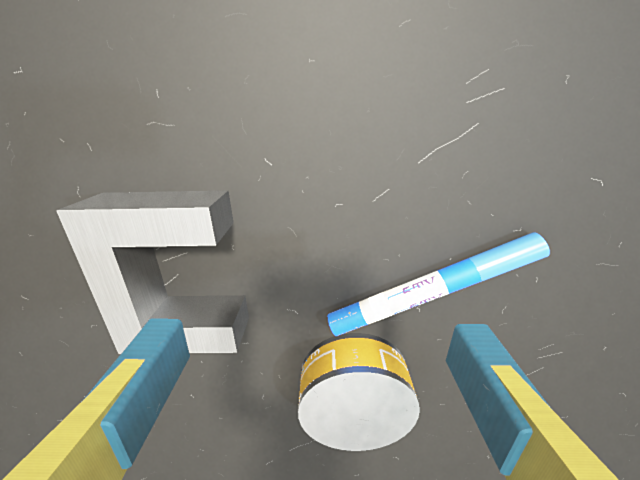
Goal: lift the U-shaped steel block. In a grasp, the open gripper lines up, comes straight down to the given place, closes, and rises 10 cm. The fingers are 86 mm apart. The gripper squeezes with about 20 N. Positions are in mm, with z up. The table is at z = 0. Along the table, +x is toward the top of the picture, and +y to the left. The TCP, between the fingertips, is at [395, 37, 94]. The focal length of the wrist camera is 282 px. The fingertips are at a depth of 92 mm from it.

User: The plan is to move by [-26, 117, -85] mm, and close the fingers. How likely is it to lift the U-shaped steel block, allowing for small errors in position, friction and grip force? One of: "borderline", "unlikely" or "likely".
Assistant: likely

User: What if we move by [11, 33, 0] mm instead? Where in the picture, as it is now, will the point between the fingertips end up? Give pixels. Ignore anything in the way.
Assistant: [212, 313]

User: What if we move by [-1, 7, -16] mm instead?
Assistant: [301, 312]
